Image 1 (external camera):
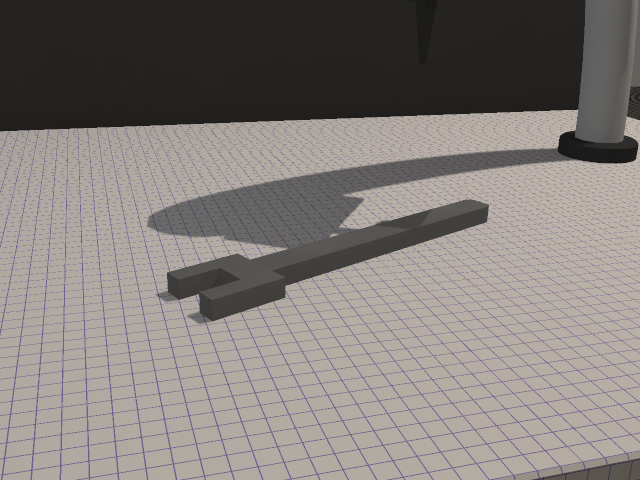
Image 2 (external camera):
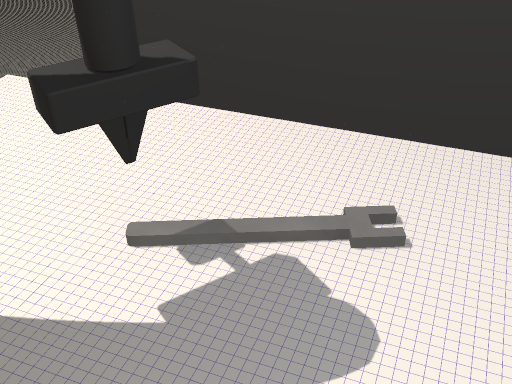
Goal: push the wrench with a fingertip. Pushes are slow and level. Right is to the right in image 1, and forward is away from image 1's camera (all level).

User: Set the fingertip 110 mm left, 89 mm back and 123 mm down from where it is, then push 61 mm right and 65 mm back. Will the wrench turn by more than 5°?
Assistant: Yes.
